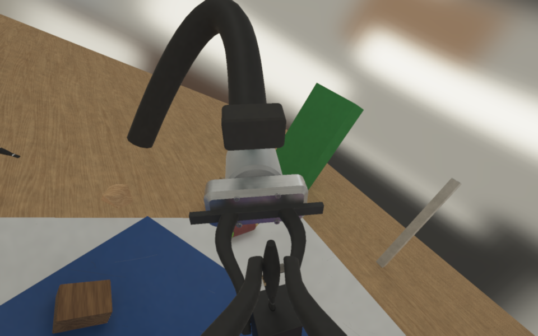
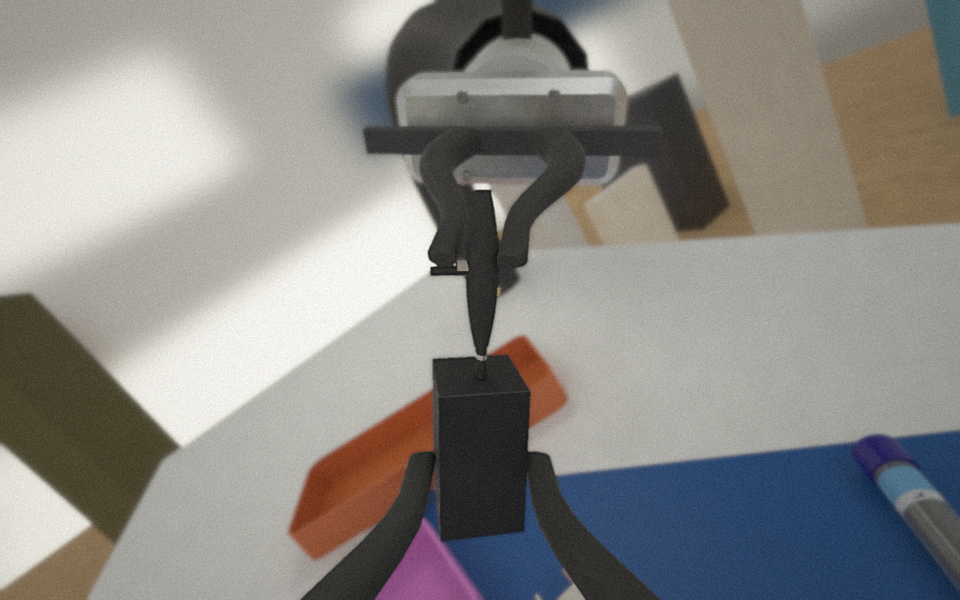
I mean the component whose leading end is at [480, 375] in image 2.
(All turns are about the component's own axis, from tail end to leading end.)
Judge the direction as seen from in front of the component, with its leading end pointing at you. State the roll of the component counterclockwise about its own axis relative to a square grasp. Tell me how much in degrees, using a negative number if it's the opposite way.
-17

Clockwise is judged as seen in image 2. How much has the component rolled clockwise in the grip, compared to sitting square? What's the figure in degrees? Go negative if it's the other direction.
-17

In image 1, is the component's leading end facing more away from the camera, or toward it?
Away

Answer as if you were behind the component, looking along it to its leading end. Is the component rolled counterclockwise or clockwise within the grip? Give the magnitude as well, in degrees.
Counterclockwise, 17°
